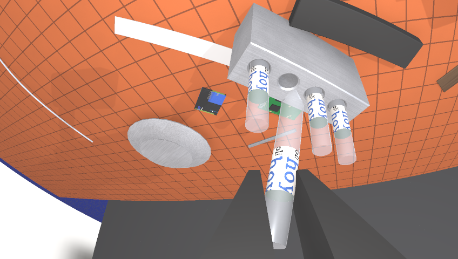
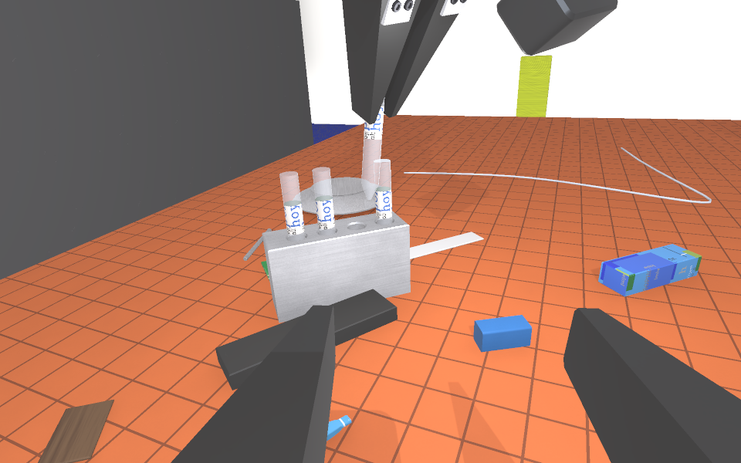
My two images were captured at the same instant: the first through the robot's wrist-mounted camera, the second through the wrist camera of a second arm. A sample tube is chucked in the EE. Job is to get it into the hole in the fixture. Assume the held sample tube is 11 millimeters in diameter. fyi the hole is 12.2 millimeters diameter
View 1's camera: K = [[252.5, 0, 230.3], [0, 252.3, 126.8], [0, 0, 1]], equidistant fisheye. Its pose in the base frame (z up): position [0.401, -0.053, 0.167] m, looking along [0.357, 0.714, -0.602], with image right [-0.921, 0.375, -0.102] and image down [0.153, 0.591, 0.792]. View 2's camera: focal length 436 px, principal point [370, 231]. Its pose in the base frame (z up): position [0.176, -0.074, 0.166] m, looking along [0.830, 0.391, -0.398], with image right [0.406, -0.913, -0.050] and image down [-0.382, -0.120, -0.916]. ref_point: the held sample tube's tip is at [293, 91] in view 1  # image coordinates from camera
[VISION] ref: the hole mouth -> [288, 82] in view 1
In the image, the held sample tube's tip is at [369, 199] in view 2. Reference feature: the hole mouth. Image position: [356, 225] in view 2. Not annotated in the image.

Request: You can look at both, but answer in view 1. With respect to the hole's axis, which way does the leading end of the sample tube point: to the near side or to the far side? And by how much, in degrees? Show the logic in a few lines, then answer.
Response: Leading end at [293, 91]
50 mm back along its center line: [282, 179]
If it were straight, that would be at [299, 181]
The difference has a component of 2.4 px to the near side
At about 1.1 px/mm, that's 2.4 / 1.1 = 2.2 mm
Its rear end leans asin(2.2 / 50) = 3° that way, so its leading end points to the far side
Answer: far side, 3°
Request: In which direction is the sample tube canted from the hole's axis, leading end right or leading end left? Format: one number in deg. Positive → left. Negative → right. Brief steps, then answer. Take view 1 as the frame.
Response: Leading end at [293, 91]
50 mm back along its center line: [282, 179]
If it were straight, that would be at [299, 181]
The difference has a component of 17.5 px left
At about 2.56 px/mm, that's 17.5 / 2.56 = 6.8 mm
Its rear end leans asin(6.8 / 50) = 8° that way, so its leading end points right
Answer: -8
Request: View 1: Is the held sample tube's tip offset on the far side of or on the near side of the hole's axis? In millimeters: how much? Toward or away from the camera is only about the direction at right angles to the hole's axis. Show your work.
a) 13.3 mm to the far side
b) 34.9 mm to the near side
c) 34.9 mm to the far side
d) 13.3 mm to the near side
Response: View 1: leading end at [293, 91], hole at [288, 82]
View 2: leading end at [369, 199], hole at [356, 225]
Let g be the gap along the axis, d the offset away from view 1's camera, and s the offset to the right in view 1
s ≈ 2.6 mm
In view 1 it looks 4.8 mm out along the axis: 0.67 g + 0.74 d - 0.01 s = 4.8
In view 2 it looks 9.3 mm across the axis (right is positive): -0.81 d - 0.58 s = 9.3
Solving: g = 21.9 mm, d = -13.3 mm
Answer: d
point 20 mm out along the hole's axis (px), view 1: [290, 106]
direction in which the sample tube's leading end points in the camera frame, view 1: [0.24, -0.77, 0.59]
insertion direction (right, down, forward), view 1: [0.10, -0.79, 0.60]
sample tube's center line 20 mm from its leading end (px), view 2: [371, 167]
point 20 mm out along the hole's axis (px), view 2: [354, 197]
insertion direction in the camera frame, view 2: [0.05, 0.92, 0.40]
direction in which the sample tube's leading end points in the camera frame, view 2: [-0.06, 0.95, 0.31]
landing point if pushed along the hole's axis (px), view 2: [370, 230]
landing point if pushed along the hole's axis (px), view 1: [291, 64]
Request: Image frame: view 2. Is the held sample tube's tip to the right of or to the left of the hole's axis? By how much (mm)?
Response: right, 9.4 mm
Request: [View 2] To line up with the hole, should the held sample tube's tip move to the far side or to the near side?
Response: far side
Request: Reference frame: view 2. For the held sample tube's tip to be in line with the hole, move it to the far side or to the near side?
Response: far side
